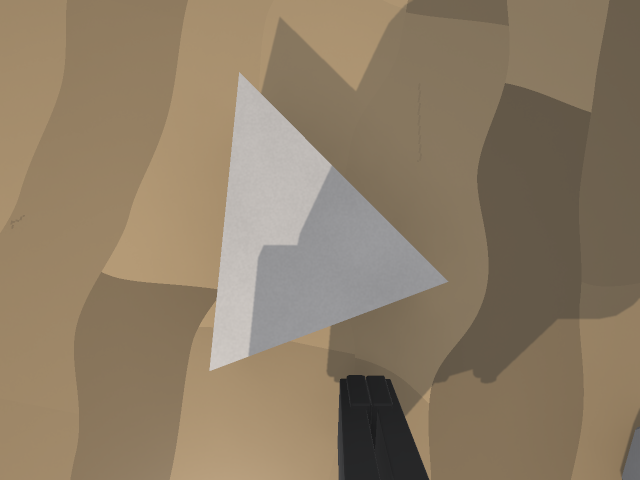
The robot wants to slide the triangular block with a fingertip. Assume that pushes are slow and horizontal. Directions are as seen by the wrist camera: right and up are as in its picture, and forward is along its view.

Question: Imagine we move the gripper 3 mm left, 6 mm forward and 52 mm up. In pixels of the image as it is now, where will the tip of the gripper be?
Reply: (351, 244)

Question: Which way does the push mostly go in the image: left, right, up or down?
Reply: up

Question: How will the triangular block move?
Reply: It slides, and turns counterclockwise by about 35° (seen from above).
